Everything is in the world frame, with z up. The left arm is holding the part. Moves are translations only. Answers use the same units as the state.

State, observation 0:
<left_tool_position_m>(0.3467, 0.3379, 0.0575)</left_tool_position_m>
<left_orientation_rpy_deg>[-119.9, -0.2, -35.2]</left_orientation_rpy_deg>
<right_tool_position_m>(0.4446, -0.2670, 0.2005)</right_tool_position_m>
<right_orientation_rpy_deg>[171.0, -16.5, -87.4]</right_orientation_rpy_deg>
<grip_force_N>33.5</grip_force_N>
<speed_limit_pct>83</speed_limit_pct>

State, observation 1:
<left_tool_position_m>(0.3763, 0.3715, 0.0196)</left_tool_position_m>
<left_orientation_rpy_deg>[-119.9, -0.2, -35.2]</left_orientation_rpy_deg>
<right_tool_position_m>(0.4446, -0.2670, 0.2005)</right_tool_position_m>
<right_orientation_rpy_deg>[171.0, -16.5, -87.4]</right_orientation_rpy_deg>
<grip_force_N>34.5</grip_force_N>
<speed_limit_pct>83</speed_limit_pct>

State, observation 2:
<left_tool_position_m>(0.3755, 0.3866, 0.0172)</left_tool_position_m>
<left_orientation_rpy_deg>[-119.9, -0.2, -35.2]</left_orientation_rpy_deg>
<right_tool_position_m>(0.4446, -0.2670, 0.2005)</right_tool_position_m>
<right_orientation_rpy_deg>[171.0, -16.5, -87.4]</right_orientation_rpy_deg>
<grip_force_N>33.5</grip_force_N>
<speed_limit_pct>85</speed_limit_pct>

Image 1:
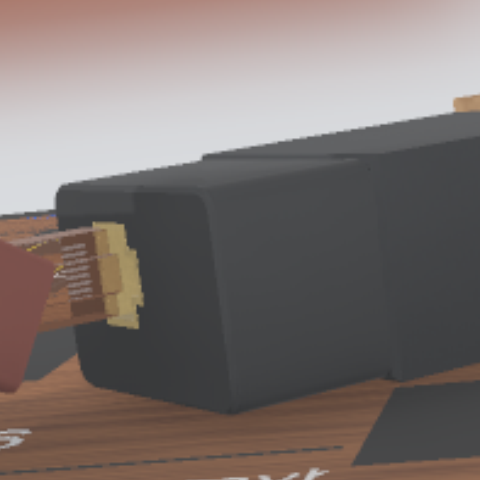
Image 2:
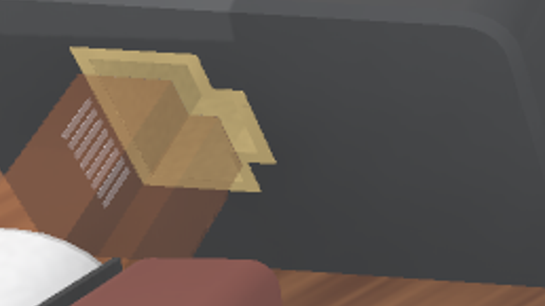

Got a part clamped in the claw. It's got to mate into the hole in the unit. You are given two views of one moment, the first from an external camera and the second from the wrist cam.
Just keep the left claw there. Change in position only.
(0.0000, 0.0000, 0.0000)
